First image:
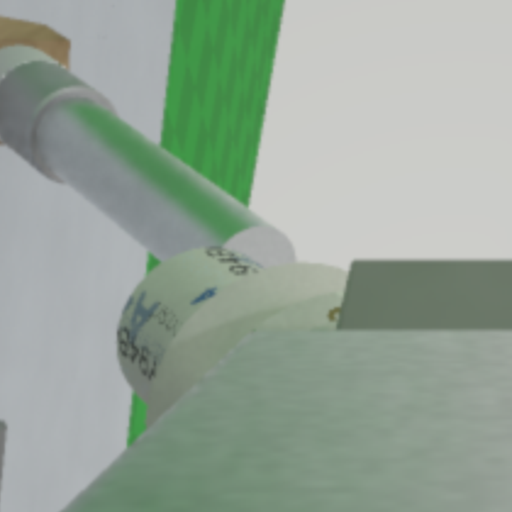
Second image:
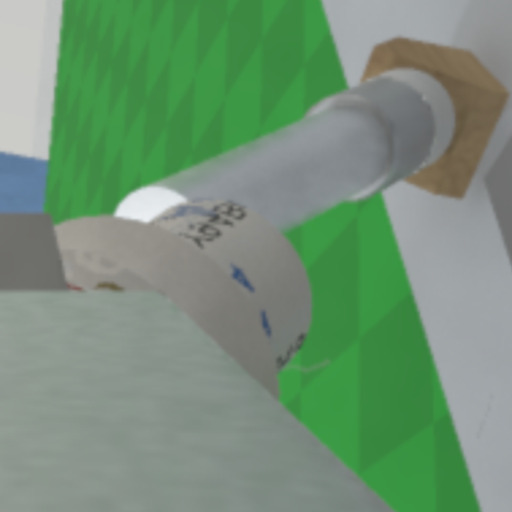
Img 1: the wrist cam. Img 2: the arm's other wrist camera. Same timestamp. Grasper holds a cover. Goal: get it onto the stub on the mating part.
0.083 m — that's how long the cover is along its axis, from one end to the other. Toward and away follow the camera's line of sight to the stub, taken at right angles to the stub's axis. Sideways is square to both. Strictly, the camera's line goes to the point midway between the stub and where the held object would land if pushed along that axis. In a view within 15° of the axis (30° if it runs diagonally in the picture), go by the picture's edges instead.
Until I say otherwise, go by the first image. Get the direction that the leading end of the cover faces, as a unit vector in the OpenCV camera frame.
[-0.58, -0.43, 0.69]
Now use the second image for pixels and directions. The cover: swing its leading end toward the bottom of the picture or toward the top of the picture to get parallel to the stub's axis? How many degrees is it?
down, 6°
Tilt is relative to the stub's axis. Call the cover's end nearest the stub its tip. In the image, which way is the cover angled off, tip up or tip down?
Tip up
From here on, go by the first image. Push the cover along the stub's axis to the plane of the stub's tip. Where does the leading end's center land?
(164, 299)
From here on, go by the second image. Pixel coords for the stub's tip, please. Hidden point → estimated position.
(158, 241)
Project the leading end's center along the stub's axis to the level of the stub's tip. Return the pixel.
(256, 269)
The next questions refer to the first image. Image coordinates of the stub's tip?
(253, 273)
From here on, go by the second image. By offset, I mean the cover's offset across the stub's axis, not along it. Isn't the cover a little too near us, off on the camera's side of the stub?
Yes
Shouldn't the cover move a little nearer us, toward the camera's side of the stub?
No
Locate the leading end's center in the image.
(218, 292)
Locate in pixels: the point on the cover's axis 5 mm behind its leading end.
(199, 307)
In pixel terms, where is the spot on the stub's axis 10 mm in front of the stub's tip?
(118, 261)
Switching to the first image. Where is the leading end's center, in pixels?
(201, 331)
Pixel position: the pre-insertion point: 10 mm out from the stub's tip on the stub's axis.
(290, 301)
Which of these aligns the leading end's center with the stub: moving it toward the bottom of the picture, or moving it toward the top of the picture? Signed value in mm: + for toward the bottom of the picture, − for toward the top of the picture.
-10.8
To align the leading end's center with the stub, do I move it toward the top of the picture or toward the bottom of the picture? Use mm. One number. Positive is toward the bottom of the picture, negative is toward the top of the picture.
-10.8
